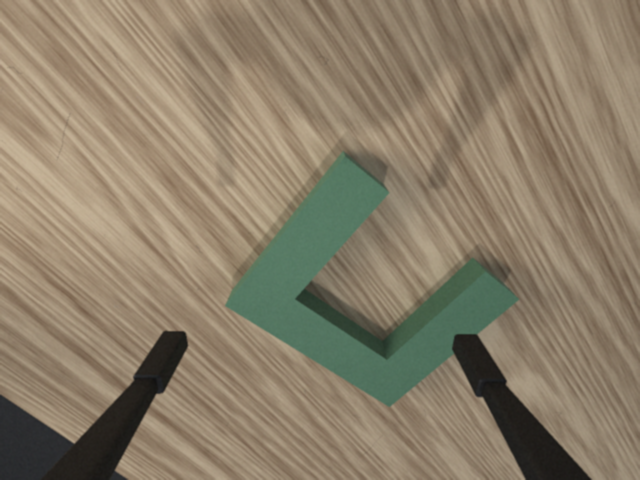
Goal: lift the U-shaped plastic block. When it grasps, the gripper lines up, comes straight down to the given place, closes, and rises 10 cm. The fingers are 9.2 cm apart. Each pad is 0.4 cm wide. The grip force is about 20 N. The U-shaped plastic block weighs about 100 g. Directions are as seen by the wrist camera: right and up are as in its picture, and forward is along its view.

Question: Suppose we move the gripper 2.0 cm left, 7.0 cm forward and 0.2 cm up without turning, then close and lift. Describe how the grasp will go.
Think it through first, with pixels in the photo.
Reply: Open fingertips: (200, 297) and (366, 299)
Their height above the table: 0.6 cm
Way in: clear.
The fingers overlap it by 1.0 cm from their tips.
Width at the pads: 4.8 cm
Once gripped, the pads press on it about 20° from head-on.
Weight: about 100 g
Center of mass: (358, 305), 4.7 cm horizontally from the middle of where it's gripped
The pads can hold that.
Answer: It's held firmly, and lifts cleanly.

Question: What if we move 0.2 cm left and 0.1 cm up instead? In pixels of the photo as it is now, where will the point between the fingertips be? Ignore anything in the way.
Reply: (312, 337)

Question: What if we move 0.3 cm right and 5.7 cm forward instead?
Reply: (326, 307)

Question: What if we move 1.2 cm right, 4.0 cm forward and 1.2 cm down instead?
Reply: (346, 340)

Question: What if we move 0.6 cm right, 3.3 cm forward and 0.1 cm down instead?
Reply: (333, 319)

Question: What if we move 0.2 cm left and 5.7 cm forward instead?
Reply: (315, 307)

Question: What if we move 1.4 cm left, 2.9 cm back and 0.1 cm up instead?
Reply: (268, 368)

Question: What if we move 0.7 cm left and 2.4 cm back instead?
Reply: (295, 365)

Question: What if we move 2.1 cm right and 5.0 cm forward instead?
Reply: (363, 310)
